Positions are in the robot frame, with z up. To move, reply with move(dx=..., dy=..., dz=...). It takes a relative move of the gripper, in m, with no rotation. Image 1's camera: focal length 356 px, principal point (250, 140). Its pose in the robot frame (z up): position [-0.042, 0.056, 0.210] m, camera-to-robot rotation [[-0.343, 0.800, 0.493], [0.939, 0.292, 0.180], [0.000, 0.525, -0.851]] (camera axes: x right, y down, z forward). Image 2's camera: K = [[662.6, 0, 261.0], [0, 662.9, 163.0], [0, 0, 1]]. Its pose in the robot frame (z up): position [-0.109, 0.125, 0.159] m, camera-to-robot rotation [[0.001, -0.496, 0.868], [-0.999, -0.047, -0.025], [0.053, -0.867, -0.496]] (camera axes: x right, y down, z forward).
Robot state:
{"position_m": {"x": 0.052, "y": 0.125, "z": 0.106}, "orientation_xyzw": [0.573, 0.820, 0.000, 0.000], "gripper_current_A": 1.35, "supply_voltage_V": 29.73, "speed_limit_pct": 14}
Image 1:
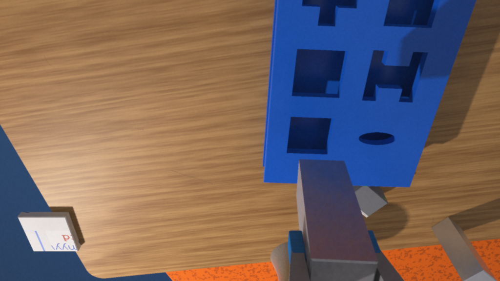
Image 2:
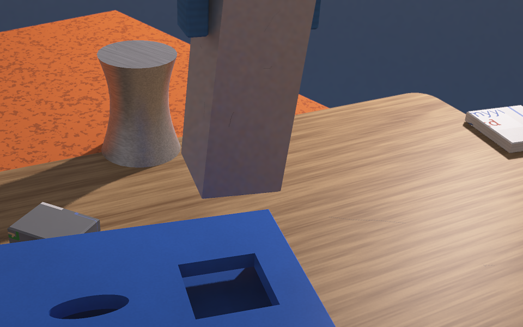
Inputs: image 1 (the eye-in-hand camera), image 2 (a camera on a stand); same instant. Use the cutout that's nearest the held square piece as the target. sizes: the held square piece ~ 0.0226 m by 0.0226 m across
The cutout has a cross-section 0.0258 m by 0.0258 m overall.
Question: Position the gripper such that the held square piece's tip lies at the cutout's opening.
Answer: move(dx=-0.002, dy=-0.001, dz=-0.039)
